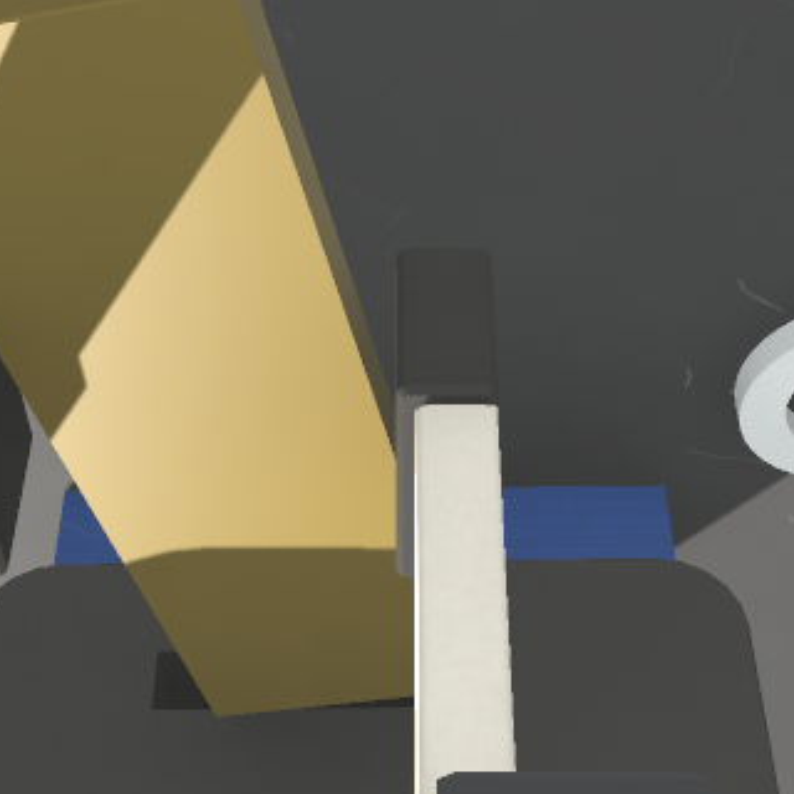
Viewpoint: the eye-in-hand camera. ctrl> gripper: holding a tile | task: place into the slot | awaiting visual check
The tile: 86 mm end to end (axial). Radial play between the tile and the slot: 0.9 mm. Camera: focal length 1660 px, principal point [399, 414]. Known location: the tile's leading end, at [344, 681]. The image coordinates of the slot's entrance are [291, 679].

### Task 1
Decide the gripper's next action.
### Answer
Swing the tile's back end 12° to the right, pivoting on its tip. Shift the tile 5.4 mm to the left and 3.2 mm further from the camera. Then push it straight in.
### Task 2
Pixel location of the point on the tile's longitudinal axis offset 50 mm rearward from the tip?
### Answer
[198, 365]
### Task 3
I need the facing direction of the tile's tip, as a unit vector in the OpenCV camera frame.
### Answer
[0.20, 0.61, 0.76]
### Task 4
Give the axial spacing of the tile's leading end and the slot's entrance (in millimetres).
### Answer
3.9 mm
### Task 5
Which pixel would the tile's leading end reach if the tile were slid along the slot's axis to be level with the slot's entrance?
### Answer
[345, 701]
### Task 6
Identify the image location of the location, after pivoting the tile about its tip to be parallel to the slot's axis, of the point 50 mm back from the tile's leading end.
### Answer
[328, 340]
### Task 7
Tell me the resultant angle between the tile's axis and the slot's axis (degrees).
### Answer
12°
